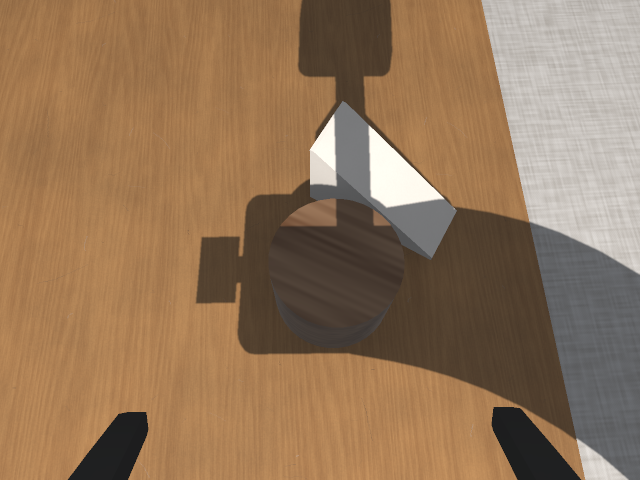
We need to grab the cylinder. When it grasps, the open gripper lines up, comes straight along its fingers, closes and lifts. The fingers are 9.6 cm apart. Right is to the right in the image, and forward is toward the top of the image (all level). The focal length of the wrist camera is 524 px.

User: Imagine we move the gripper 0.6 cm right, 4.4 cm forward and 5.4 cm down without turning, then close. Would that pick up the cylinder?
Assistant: No

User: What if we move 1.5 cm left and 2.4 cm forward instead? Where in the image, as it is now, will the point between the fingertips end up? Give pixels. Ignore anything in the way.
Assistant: (270, 333)

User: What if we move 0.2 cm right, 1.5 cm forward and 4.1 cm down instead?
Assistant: (325, 381)

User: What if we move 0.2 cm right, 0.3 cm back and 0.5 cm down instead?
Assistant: (329, 432)

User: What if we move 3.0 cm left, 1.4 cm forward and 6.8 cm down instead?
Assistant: (245, 391)

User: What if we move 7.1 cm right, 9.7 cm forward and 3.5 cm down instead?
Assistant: (492, 174)
